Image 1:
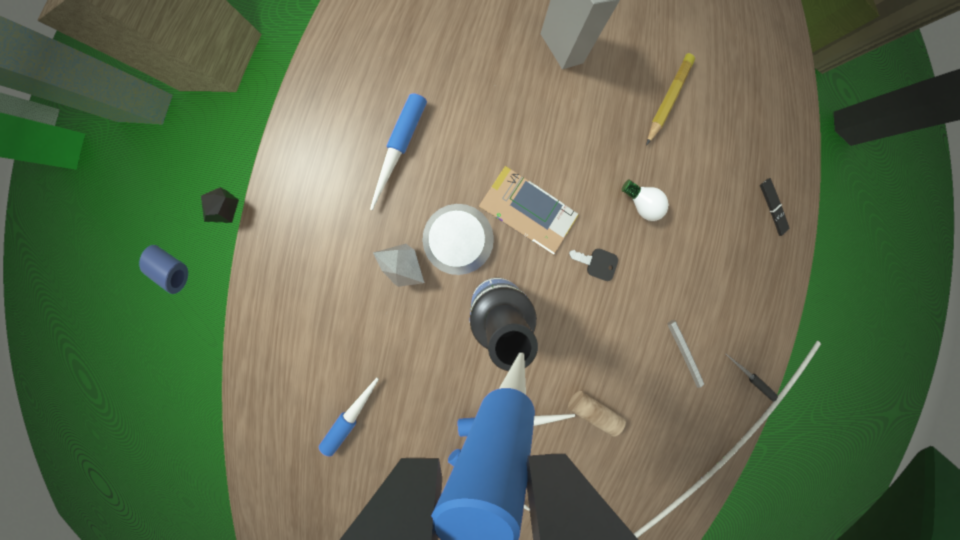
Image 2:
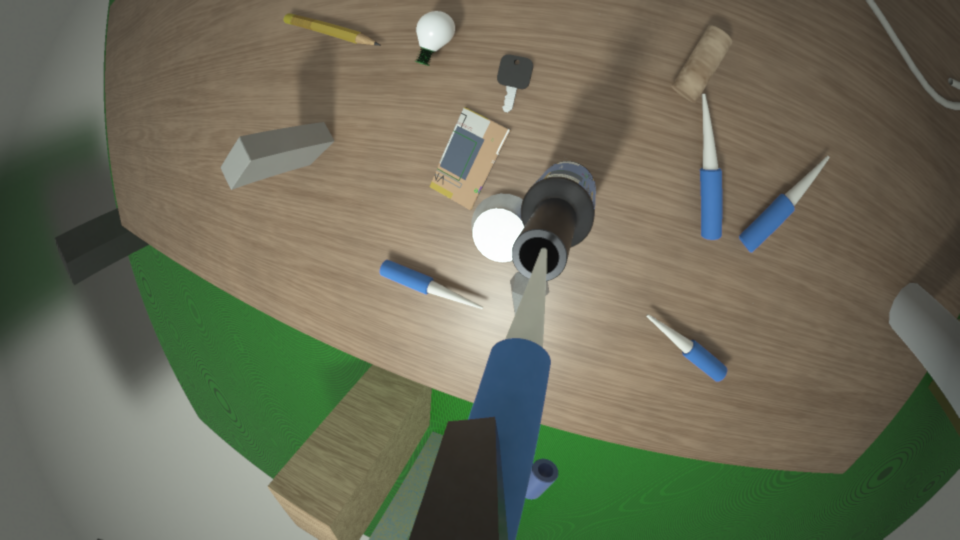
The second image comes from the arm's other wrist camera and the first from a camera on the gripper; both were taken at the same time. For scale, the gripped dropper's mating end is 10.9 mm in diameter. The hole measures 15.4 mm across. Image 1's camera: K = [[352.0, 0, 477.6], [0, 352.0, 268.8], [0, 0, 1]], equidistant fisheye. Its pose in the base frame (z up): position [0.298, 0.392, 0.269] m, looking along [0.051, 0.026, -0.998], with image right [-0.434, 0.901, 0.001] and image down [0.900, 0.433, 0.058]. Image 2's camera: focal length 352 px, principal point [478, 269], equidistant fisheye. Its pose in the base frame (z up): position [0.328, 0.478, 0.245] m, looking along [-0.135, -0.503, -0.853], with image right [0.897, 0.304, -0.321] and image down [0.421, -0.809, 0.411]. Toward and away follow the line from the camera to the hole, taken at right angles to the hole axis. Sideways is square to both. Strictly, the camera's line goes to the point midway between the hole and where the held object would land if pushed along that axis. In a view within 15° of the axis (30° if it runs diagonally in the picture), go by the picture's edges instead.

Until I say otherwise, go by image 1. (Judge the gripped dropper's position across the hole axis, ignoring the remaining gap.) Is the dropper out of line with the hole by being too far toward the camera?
No

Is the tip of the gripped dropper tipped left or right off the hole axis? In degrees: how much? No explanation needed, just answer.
Right, 11°

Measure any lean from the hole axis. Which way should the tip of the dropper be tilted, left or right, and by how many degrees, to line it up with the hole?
Left, 11 degrees
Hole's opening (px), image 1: [513, 348]
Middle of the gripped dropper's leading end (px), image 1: [521, 355]
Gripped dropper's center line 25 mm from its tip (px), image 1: [515, 378]
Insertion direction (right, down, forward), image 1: [0.00, -0.06, 1.00]
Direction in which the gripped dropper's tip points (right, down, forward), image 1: [0.19, -0.09, 0.98]
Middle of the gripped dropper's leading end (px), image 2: [543, 250]
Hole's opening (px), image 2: [538, 256]
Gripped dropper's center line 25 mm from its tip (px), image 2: [534, 295]
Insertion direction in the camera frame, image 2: [0.32, -0.41, 0.85]
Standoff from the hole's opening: 2.3 mm
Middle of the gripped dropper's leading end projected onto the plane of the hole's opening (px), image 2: [544, 248]
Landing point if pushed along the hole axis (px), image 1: [520, 353]
